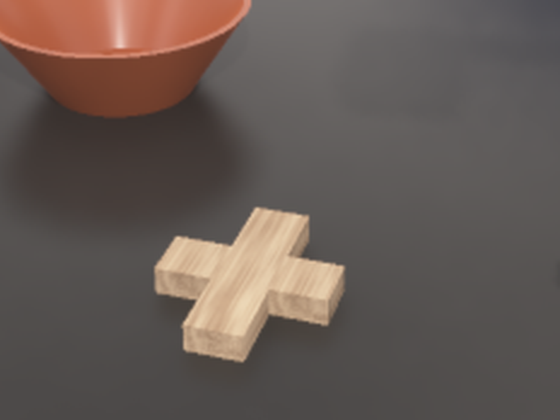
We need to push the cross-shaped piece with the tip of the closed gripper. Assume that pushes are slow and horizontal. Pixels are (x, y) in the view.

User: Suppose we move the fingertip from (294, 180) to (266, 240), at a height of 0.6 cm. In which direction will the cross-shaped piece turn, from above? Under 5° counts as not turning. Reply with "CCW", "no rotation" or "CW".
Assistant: no rotation
